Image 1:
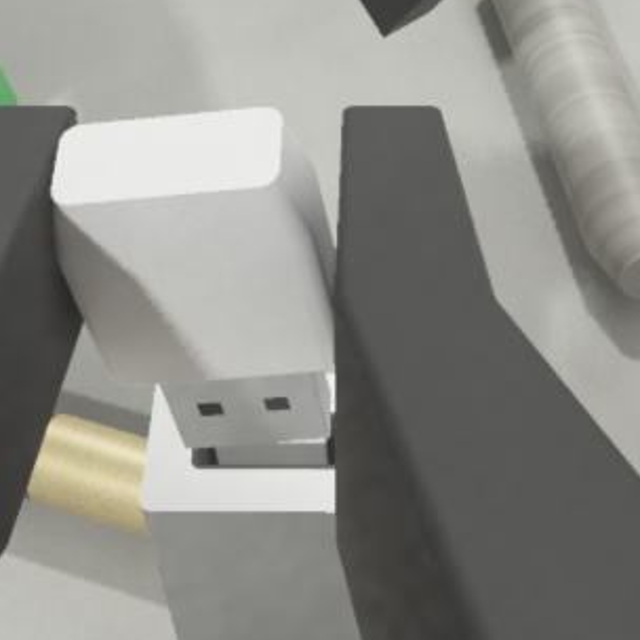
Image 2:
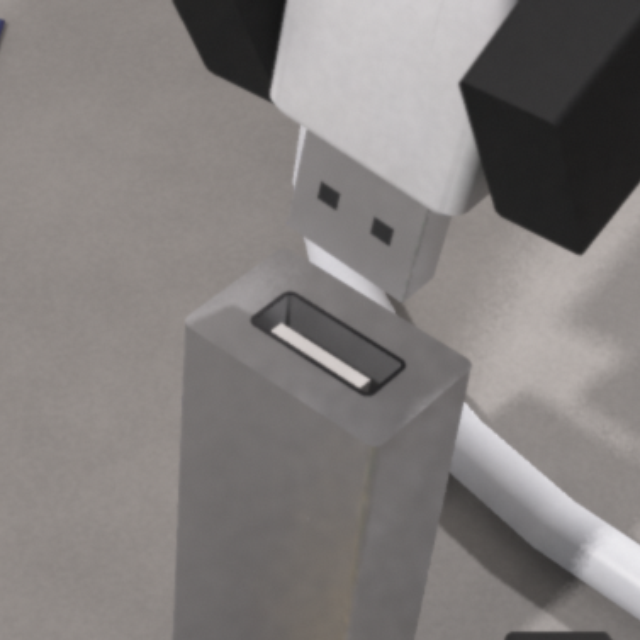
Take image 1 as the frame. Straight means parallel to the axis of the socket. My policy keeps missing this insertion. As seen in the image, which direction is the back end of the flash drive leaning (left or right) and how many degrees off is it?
Left, 5.4 degrees
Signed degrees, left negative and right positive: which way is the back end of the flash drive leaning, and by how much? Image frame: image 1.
-5.4°
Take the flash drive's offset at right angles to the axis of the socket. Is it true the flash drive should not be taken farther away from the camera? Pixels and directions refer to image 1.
No
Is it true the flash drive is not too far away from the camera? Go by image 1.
Yes
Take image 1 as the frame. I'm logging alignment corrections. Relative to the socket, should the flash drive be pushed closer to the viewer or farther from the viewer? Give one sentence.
It should be pushed farther from the viewer.
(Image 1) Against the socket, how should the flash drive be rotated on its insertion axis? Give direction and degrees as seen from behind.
Clockwise 1.6°
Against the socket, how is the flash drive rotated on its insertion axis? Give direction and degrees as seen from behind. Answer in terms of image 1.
Anticlockwise 1.6°
